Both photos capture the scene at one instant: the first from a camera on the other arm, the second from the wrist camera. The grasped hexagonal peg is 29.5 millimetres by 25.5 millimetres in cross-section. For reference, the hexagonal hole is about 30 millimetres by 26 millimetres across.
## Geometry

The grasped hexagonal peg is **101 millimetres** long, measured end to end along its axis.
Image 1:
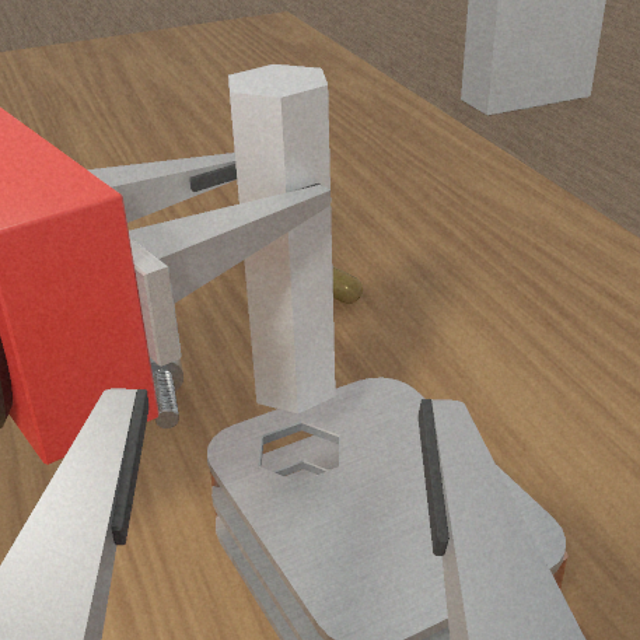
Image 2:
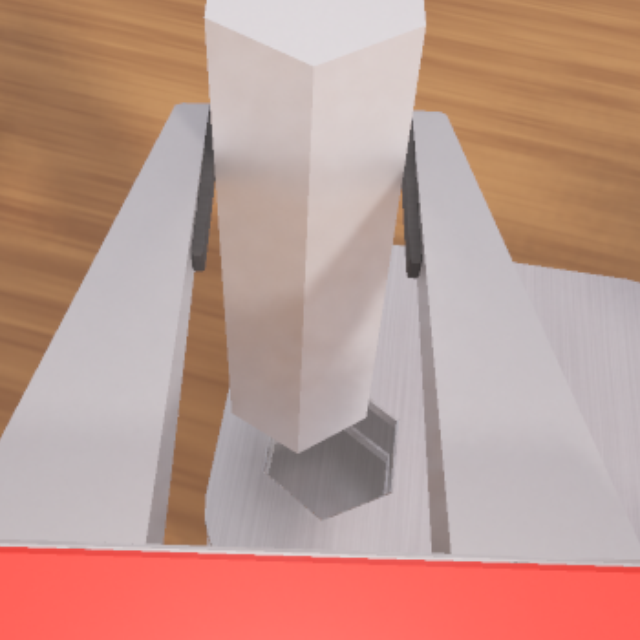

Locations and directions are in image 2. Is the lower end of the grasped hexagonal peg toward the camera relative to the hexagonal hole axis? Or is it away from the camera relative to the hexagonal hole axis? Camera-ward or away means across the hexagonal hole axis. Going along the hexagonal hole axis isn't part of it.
away

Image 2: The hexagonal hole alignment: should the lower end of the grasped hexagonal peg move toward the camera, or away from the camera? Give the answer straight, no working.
toward

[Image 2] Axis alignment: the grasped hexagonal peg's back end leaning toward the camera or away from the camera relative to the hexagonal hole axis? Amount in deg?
0 degrees

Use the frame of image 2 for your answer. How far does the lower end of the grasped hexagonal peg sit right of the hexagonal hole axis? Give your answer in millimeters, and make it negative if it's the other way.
-8

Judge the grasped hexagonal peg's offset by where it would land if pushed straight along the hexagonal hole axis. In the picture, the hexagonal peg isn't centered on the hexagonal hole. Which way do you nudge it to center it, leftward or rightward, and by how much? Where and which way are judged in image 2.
Rightward, 8 mm

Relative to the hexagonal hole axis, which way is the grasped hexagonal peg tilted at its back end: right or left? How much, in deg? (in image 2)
left, 1 degree

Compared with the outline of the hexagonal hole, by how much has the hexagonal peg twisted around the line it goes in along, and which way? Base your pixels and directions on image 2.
Anticlockwise, 7°.
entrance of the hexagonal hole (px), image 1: (300, 450)
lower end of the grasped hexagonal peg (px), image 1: (294, 386)
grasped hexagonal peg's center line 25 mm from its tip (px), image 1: (290, 322)
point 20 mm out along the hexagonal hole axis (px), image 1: (298, 403)
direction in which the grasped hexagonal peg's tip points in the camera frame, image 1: [0.05, 0.82, 0.57]
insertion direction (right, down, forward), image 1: [0.04, 0.81, 0.58]
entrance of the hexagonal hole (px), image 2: (331, 444)
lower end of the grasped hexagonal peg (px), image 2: (300, 379)
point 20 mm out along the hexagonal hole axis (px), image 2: (338, 400)
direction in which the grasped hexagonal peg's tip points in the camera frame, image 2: [-0.03, 0.70, 0.71]
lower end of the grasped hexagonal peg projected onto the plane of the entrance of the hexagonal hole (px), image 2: (296, 425)
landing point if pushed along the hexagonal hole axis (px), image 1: (296, 434)

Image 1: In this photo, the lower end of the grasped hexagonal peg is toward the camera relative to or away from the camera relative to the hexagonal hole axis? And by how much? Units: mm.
away, 8 mm
